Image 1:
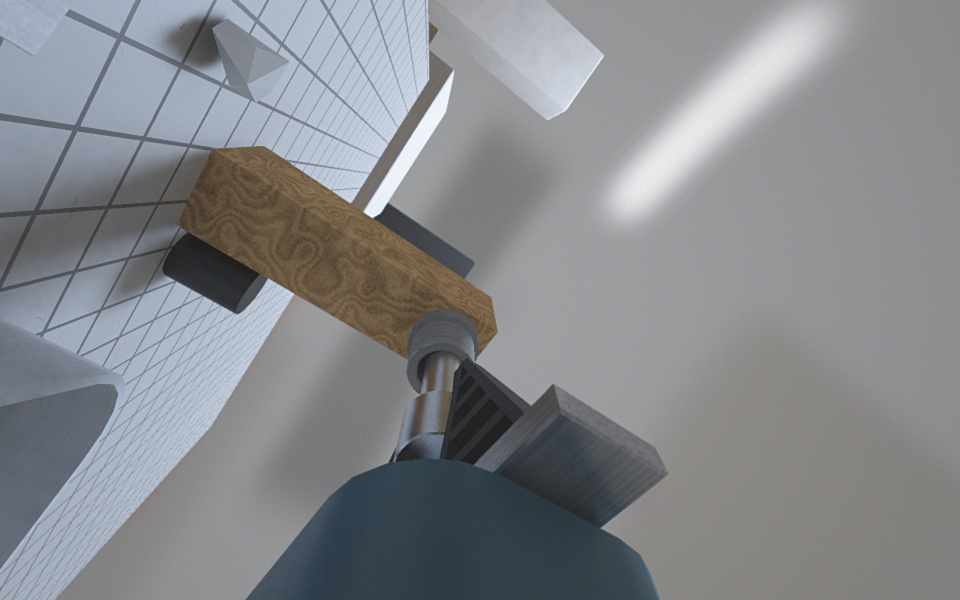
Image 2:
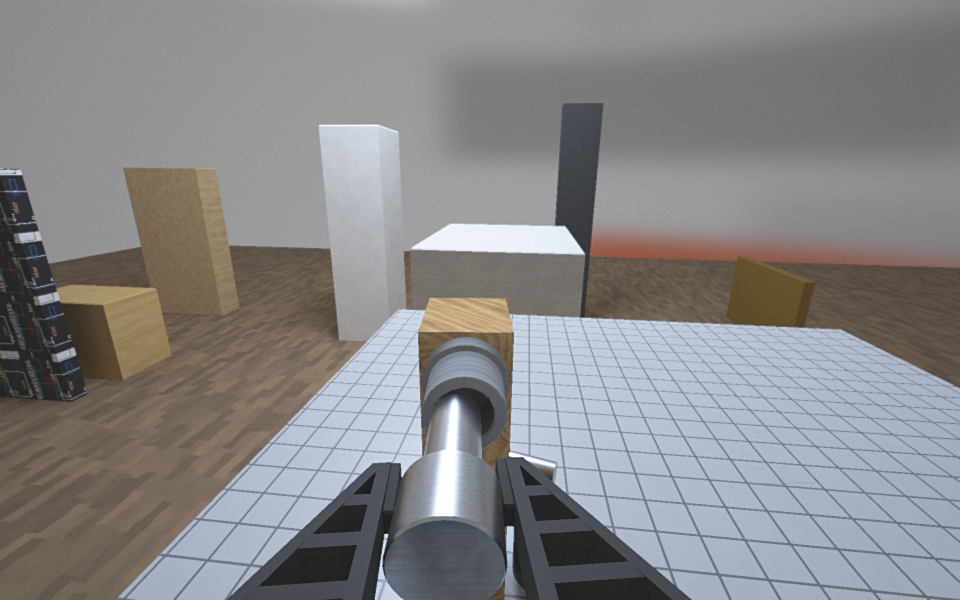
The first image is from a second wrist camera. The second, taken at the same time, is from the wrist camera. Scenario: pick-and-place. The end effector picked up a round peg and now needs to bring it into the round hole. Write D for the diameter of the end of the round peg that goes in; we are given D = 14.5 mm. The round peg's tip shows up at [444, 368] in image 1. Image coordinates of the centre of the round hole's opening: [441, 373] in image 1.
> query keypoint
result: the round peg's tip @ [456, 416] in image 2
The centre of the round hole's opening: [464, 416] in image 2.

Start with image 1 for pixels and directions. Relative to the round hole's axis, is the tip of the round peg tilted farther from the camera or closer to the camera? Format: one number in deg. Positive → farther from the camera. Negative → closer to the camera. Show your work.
If it were straight, the round peg would be seen about 31° from end-on
It's seen about 31° from end-on
Its tail end leans 31 - 31 = 0°
Answer: 0

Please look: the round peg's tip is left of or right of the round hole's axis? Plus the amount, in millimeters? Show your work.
Tip at [444, 368], round hole at [441, 373]
Gap along the axis ≈ 0.2 mm
Pushed straight in, it lands at [444, 368]
Its miss has a component of 3.4 px right
Scale that way ≈ 2.75 px/mm
Offset = 3.4 / 2.75 = 1.2 mm
Answer: 1.2 mm right

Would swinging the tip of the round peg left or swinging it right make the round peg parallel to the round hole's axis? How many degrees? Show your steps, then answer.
Tip at [444, 368]
30 mm back along its center line: [440, 421]
If it were straight, that would be at [440, 421]
The difference has a component of 0.0 px left
At about 3.38 px/mm, that's 0.0 / 3.38 = 0.0 mm
Its tail end leans asin(0.0 / 30) = 0° that way
Answer: 0°

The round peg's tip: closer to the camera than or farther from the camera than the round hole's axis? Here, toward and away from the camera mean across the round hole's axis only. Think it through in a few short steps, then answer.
Image 1: tip at [444, 368], round hole at [441, 373]
Image 2: tip at [456, 416], round hole at [464, 416]
Let g be the gap along the axis, d the offset away from image 1's camera, and s the offset to the right in image 1
s ≈ 1.2 mm
In image 1 it looks -1.7 mm out along the axis: 0.53 g + 0.85 d - 0.01 s = -1.7
In image 2 it looks 0.1 mm out along the axis: 0.54 g - 0.45 d - 0.71 s = 0.1
Solving: g = 0.1 mm, d = -2.0 mm
Answer: closer
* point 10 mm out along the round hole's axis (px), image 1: [439, 388]
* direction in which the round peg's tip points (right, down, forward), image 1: [-0.04, -0.37, 0.93]
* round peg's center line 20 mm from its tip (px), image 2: [452, 462]
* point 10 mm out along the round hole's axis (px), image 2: [463, 436]
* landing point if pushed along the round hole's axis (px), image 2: [456, 415]
